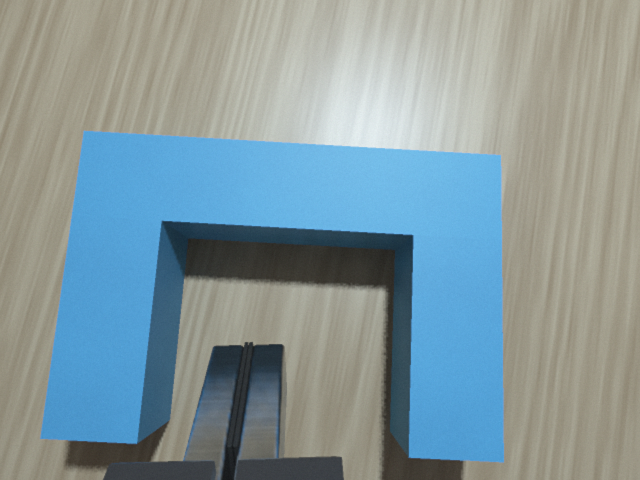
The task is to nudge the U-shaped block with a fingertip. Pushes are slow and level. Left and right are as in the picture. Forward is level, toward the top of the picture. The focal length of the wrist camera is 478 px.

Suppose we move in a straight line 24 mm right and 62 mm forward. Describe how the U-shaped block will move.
It slides along with almost no turn.

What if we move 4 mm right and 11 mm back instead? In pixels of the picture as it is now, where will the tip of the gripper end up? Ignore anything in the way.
(266, 413)
